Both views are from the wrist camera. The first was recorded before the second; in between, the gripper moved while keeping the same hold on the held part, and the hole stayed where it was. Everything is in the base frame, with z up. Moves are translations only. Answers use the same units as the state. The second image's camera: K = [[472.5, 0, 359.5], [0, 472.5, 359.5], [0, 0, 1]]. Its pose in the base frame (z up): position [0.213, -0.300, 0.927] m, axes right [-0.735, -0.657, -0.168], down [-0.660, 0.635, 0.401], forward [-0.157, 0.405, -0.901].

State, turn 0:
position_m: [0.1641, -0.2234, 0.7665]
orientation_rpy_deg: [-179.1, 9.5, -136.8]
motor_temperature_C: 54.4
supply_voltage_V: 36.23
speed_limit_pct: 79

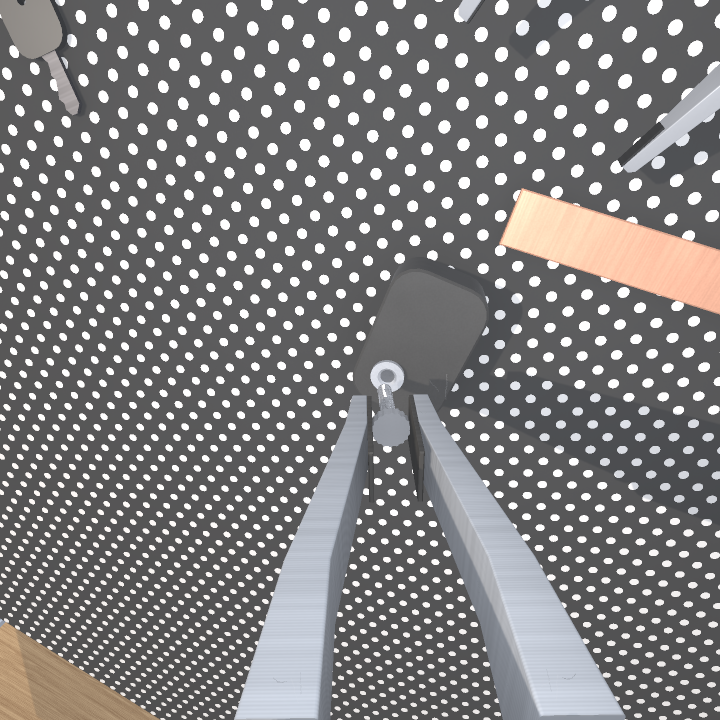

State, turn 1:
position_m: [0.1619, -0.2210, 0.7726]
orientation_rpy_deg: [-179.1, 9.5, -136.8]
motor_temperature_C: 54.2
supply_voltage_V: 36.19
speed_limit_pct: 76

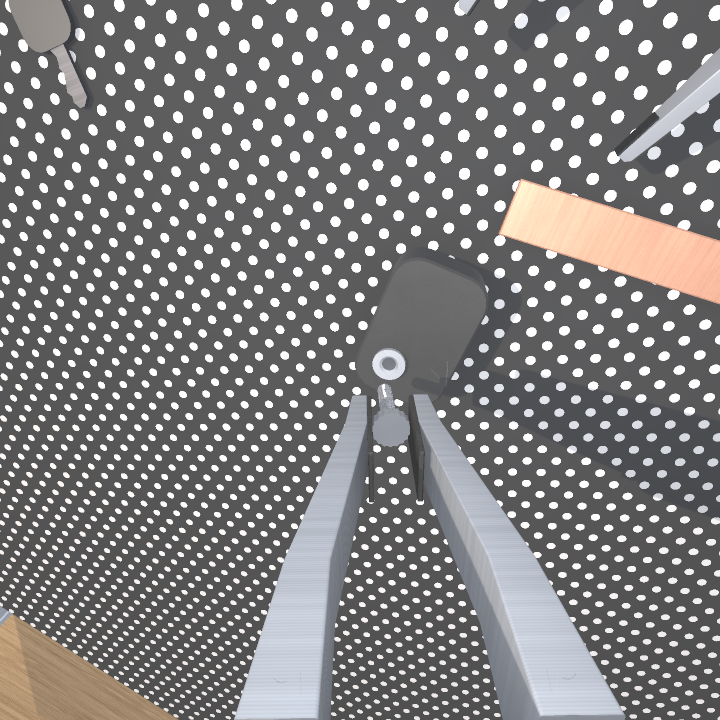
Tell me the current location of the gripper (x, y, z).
[0.1619, -0.2210, 0.7726]
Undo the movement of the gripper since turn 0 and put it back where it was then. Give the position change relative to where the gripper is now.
[0.0022, -0.0024, -0.0061]
